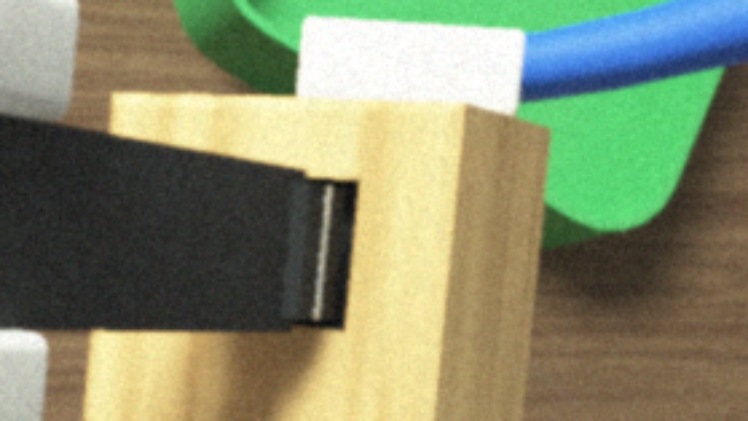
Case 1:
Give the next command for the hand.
It's lined up and straight, so push it straight in.
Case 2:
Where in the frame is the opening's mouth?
[284, 249]
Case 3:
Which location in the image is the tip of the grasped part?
[282, 249]
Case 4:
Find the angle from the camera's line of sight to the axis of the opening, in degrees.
28
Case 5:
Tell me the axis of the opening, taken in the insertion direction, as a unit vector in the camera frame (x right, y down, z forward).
[0.61, 0.02, 0.80]
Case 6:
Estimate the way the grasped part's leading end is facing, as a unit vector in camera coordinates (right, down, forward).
[0.61, 0.02, 0.80]
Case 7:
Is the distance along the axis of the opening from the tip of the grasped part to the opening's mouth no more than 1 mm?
Yes
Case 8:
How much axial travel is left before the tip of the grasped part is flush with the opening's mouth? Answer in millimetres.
0.4 mm
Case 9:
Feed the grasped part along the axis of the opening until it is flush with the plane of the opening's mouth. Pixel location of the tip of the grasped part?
[284, 249]
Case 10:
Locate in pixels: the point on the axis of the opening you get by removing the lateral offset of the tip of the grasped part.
[282, 249]
